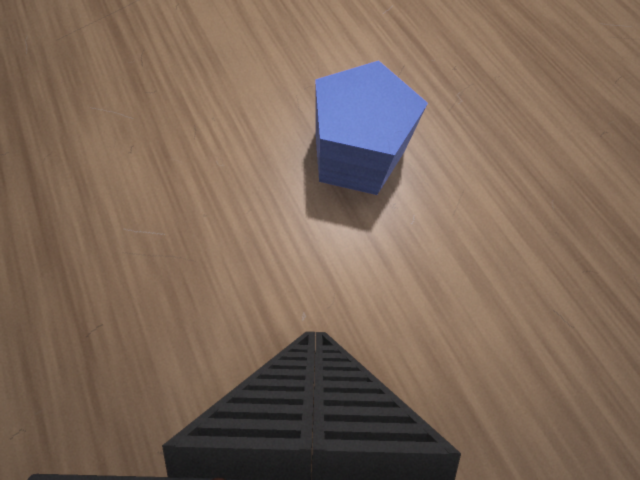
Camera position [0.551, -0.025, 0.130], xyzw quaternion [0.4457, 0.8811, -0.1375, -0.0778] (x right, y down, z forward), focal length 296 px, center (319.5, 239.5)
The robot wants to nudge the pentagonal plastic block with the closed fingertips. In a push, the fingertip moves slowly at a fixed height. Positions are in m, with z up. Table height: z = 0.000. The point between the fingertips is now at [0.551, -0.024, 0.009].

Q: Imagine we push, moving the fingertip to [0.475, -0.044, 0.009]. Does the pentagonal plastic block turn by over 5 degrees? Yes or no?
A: Yes
